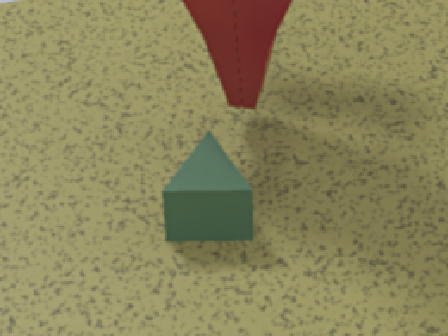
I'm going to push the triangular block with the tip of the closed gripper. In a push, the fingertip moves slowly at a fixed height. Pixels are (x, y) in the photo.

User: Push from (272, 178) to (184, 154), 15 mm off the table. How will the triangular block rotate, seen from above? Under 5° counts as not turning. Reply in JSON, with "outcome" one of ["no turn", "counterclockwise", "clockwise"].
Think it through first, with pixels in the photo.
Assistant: In the photo, it goes mostly left.
The center of mass is at (209, 194).
The push's line passes above the center of mass.
Pushing left, above the center of mass, turns it counterclockwise.
Answer: {"outcome": "counterclockwise"}
